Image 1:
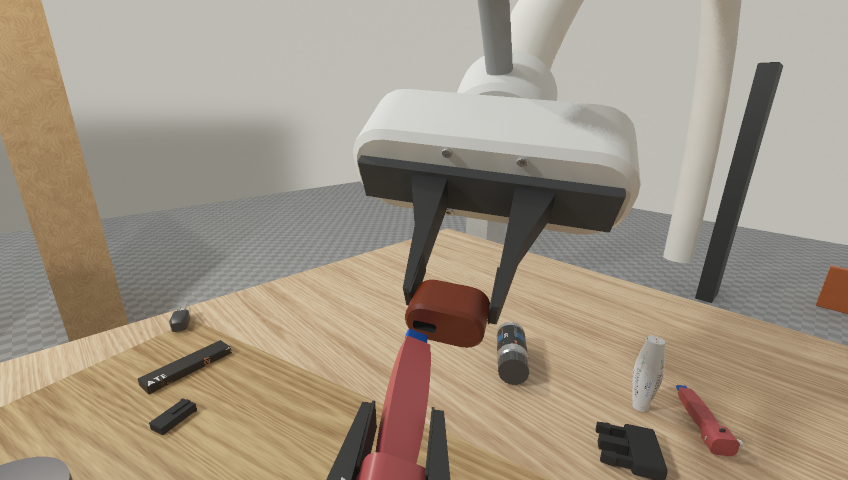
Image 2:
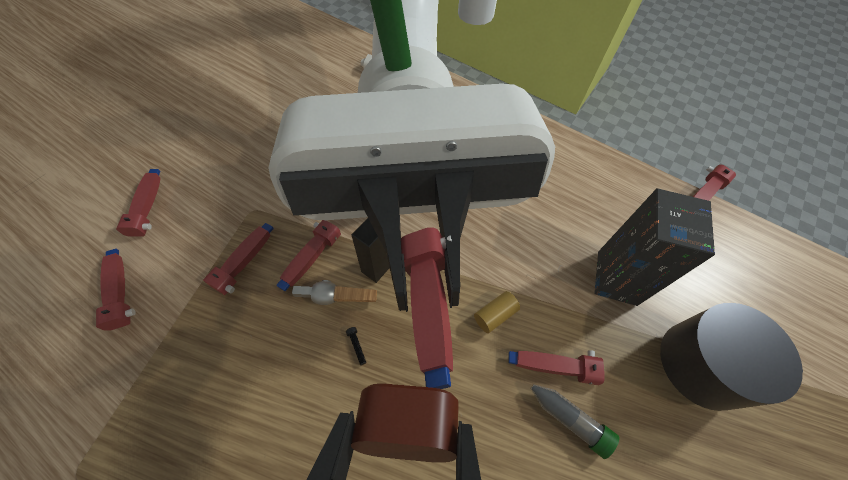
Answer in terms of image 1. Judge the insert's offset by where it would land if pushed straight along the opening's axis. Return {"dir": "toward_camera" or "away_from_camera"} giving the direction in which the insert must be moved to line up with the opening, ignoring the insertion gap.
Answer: {"dir": "toward_camera"}
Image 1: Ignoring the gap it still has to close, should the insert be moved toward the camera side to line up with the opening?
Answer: Yes
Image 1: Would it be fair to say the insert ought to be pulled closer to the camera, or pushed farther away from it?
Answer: pulled
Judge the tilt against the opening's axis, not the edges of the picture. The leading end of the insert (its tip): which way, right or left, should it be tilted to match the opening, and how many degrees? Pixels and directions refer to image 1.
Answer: Right, 10°
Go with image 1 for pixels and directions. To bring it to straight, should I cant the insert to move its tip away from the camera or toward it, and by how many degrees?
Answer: Tip toward the camera, 4°
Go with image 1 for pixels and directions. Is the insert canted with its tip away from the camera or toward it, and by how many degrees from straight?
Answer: Tip away from the camera, 4°
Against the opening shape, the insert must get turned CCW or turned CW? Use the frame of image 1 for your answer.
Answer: CCW
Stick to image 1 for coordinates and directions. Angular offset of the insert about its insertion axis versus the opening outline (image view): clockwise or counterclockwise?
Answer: clockwise
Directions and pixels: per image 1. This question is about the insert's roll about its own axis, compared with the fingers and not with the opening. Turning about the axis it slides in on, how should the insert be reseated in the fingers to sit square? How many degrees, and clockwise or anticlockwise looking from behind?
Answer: 22 degrees anticlockwise
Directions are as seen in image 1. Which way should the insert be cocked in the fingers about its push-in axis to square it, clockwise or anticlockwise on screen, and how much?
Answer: anticlockwise, 22°
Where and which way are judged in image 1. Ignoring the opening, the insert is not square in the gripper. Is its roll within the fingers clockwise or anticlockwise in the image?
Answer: Clockwise
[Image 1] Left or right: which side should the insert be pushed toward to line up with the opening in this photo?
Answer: right
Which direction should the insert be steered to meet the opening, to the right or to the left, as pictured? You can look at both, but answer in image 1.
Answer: It should be steered to the right.
